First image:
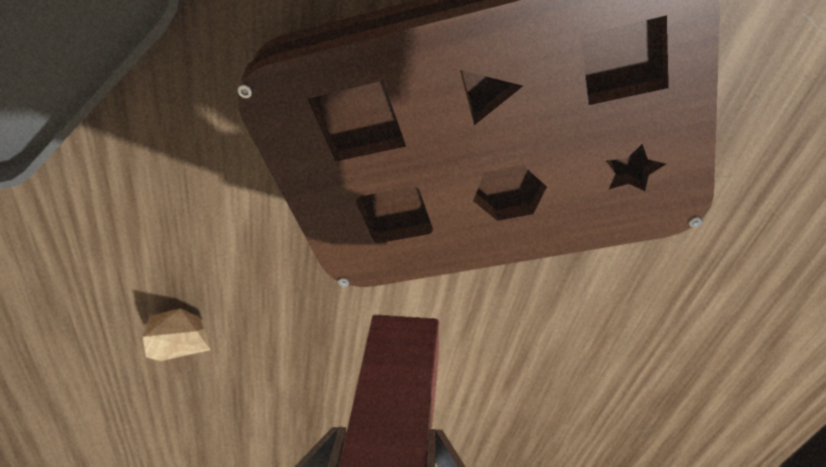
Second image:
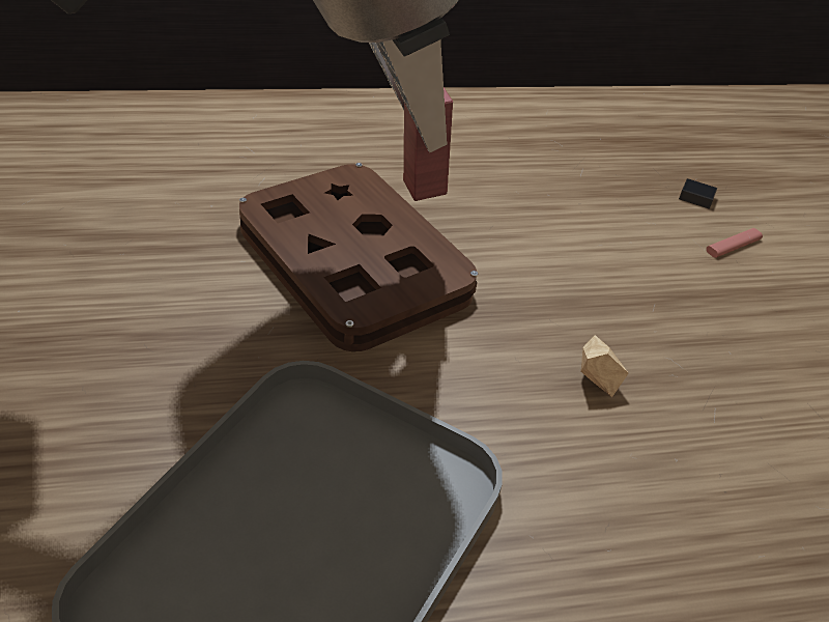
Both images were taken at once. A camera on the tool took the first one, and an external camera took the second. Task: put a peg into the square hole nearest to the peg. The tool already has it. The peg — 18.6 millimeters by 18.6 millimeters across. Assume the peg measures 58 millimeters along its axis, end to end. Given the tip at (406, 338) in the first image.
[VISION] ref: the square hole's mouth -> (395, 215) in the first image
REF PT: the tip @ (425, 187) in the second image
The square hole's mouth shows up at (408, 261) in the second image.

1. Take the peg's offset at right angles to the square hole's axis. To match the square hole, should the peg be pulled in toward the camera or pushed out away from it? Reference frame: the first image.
Pulled in
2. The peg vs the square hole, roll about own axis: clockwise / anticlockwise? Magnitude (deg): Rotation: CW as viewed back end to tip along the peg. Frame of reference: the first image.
Clockwise, 15°
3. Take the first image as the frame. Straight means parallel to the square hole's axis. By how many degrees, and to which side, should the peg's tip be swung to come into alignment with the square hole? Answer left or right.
4 degrees, left
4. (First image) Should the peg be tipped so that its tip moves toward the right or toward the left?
Its tip should move toward the left.
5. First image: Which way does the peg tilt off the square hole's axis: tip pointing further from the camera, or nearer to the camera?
Further
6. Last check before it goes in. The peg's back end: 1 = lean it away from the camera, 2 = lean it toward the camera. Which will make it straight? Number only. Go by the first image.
1
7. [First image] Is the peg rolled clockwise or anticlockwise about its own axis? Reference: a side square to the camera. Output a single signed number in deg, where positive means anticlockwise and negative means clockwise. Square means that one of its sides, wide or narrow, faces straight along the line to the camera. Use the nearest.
7
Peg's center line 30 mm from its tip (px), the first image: (392, 427)
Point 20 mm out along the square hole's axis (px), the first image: (391, 258)
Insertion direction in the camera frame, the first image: [0.04, -0.68, 0.74]
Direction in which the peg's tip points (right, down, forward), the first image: [0.11, -0.60, 0.79]
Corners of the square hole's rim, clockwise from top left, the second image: (382, 256), (413, 245), (435, 266), (403, 278)
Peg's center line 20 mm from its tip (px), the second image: (426, 157)
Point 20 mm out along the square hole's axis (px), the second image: (411, 232)
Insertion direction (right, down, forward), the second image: [-0.08, 0.73, 0.68]
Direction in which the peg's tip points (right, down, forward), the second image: [-0.02, 0.66, 0.75]
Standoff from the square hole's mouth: 44.4 mm
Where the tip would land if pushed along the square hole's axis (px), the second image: (417, 253)
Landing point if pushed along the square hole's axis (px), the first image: (412, 232)
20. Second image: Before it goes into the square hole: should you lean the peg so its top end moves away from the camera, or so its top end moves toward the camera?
away
